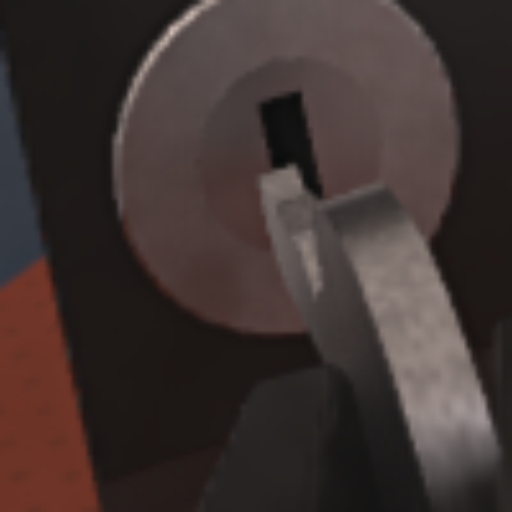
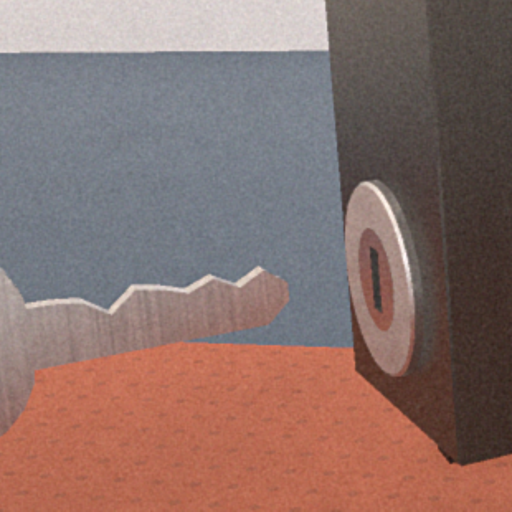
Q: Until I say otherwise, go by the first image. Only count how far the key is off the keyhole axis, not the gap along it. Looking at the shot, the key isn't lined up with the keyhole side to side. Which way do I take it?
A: Right

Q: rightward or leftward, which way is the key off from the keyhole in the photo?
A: leftward

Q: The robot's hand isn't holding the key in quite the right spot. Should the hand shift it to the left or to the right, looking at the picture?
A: It should shift it to the right.
